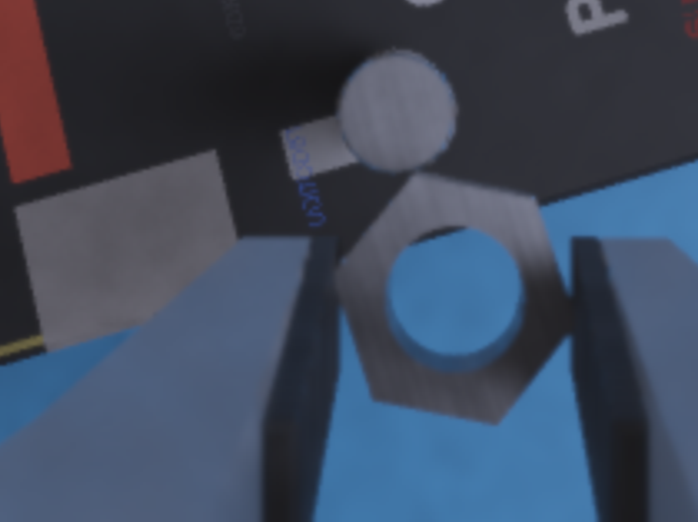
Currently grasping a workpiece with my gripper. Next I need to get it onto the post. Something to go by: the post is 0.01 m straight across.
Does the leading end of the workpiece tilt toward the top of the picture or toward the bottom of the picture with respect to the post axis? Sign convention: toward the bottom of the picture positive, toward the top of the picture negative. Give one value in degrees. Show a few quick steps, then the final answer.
Leading end at (454, 285)
10 mm back along its center line: (454, 301)
If it were straight, that would be at (459, 306)
The difference has a component of 5.7 px toward the top of the picture
At about 14.48 px/mm, that's 5.7 / 14.48 = 0.4 mm
Its tail end leans asin(0.4 / 10) = 2° that way, so its leading end points toward the bottom of the picture
So: 2
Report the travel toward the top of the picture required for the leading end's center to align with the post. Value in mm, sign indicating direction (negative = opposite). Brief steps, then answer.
Leading end at (454, 285), post at (396, 113)
Gap along the axis ≈ 2.4 mm
Pushed straight on, it lands at (453, 281)
Its miss has a component of 167.9 px toward the bottom of the picture
Scale that way ≈ 12.81 px/mm
Offset = 167.9 / 12.81 = 13.1 mm
So: 13.1
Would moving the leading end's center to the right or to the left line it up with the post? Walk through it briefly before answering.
Leading end at (454, 285), post at (396, 113)
Gap along the axis ≈ 2.4 mm
Pushed straight on, it lands at (453, 281)
Its miss has a component of 57.9 px to the right
Scale that way ≈ 12.33 px/mm
Offset = 57.9 / 12.33 = 4.7 mm
So: Left
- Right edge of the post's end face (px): (454, 113)
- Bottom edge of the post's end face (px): (396, 174)
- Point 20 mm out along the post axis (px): (396, 127)
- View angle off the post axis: 3°
